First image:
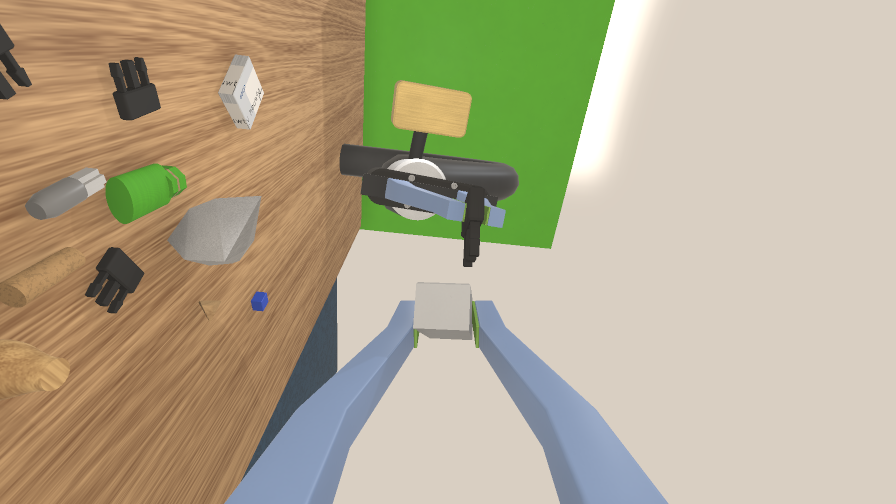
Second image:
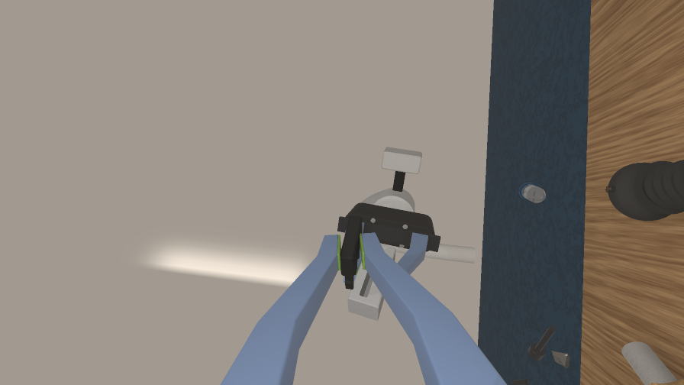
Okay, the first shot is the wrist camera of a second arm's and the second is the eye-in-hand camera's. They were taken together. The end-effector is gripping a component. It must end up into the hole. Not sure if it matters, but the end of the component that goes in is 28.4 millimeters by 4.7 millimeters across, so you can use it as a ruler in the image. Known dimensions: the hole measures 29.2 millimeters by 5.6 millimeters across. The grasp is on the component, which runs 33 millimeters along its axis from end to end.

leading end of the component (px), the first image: (470, 261)
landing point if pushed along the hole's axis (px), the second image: (353, 288)
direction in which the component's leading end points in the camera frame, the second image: [0.05, 0.78, 0.62]
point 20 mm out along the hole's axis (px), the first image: (453, 254)
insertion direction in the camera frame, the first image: [-0.05, 0.96, -0.29]
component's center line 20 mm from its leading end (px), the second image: (352, 250)
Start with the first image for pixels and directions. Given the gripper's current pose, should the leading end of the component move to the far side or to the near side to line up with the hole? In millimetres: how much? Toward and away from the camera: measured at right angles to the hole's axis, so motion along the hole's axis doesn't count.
10.9 mm to the near side
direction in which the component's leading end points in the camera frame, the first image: [-0.05, 0.96, -0.27]
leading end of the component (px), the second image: (352, 271)
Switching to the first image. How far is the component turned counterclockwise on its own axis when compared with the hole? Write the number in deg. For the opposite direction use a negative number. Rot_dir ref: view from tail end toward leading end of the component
9
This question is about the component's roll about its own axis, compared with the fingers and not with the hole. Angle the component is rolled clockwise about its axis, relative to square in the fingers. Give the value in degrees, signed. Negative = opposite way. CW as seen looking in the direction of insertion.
12
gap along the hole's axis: 19.7 mm
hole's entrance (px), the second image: (369, 278)
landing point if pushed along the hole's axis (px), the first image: (469, 301)
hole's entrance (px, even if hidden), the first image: (451, 296)
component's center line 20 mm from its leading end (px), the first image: (472, 222)
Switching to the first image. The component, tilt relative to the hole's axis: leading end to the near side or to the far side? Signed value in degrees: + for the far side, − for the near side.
1
